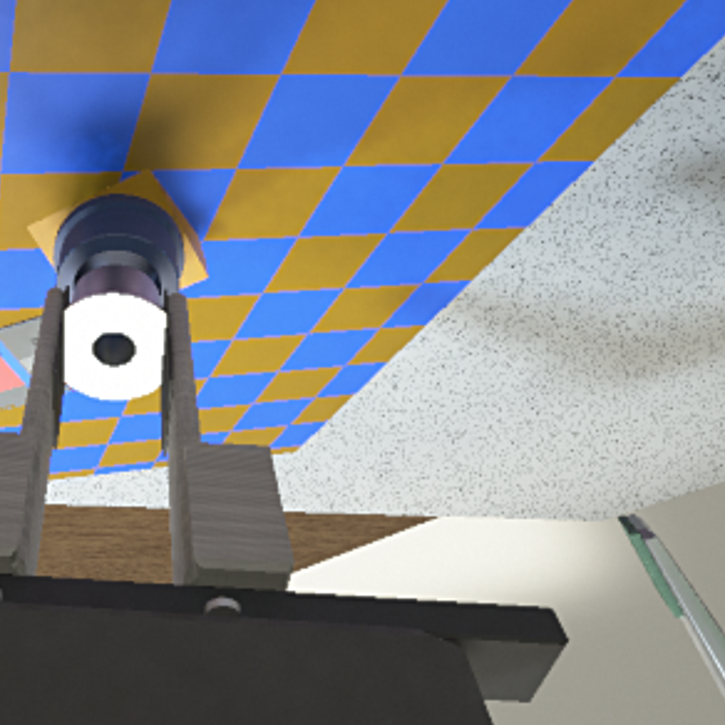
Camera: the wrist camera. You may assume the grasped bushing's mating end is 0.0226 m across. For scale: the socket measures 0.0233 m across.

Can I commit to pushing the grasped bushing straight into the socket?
Yes. It's lined up and straight, so slide it straight in.
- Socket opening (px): (117, 288)
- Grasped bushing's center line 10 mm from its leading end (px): (114, 325)
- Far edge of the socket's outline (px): (115, 324)
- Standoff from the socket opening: 6.3 mm
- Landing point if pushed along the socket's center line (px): (116, 289)
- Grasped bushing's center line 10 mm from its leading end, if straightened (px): (114, 325)
